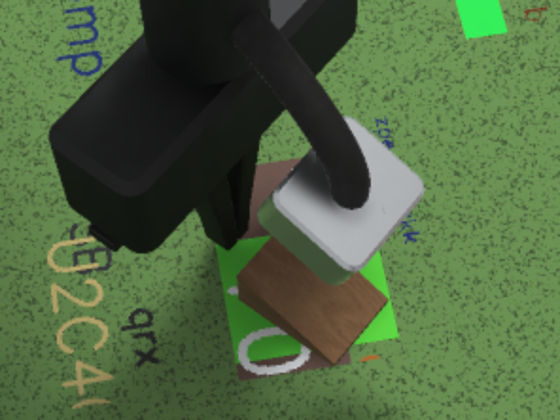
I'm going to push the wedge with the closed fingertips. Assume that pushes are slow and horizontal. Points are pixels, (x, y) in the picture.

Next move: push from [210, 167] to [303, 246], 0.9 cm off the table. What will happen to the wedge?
It slides, and turns clockwise by about 15° (seen from above).
